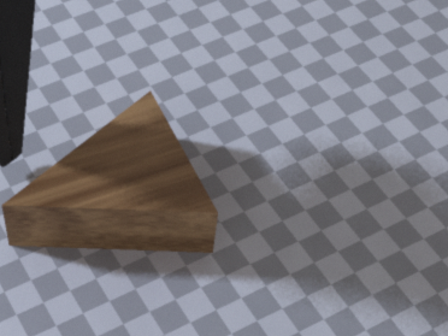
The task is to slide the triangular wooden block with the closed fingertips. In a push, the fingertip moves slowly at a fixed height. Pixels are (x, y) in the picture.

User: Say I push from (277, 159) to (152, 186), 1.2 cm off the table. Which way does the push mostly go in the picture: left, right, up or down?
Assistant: left

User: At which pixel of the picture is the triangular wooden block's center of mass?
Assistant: (124, 188)

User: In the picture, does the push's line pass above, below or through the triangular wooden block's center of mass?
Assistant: Through it

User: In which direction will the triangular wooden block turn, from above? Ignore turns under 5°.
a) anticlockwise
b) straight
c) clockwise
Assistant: b
